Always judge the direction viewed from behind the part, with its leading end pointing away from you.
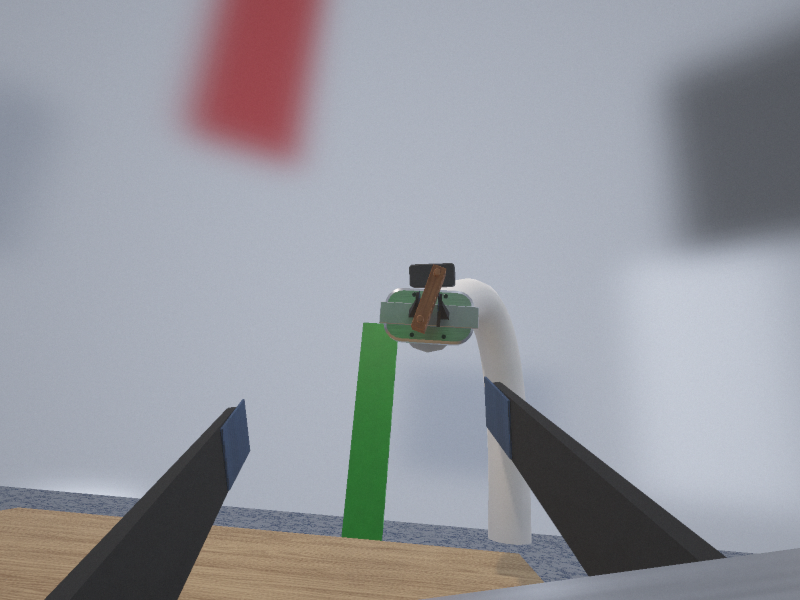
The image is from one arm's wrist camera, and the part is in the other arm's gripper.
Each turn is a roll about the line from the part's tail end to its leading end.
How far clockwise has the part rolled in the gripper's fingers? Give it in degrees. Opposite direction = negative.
-17
